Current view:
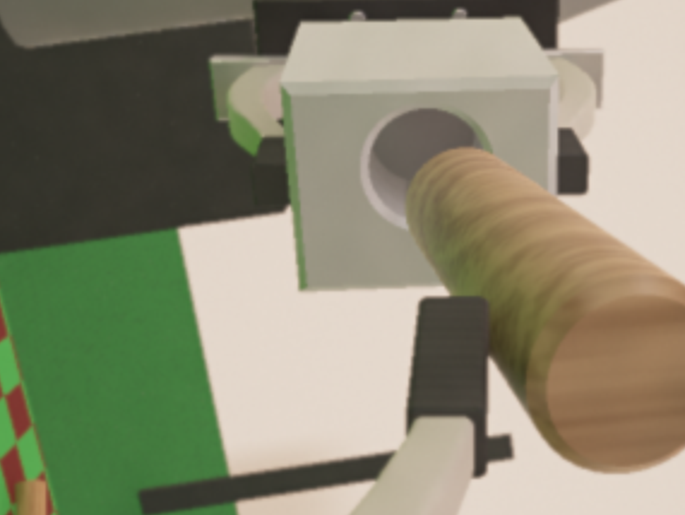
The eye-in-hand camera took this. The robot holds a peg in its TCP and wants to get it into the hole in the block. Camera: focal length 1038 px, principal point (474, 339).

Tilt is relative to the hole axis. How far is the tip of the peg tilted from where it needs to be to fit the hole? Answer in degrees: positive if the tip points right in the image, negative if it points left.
-8°
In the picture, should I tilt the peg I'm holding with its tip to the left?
No
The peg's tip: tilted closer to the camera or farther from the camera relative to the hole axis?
farther
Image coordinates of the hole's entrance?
(427, 169)
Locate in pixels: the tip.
(462, 206)
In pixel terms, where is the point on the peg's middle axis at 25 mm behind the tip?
(486, 230)
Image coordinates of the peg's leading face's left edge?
(414, 216)
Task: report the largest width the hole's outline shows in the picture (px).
118
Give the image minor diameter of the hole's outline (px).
114
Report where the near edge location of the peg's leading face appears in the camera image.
(453, 157)
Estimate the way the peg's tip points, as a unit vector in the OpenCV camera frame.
[-0.20, -0.31, 0.93]
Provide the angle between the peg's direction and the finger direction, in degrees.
20
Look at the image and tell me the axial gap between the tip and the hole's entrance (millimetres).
27.4
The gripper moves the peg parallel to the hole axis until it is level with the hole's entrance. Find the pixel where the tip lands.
(454, 167)
